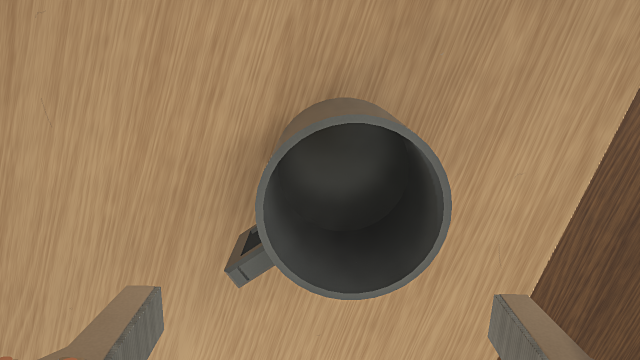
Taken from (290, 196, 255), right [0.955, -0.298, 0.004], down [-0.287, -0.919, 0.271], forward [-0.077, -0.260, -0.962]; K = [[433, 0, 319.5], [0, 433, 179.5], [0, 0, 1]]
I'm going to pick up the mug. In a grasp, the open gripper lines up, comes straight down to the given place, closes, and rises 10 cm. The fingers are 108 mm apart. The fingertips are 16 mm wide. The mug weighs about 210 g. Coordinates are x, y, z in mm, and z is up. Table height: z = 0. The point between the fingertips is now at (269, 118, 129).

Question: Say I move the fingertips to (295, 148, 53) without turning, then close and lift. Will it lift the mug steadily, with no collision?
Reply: Yes.
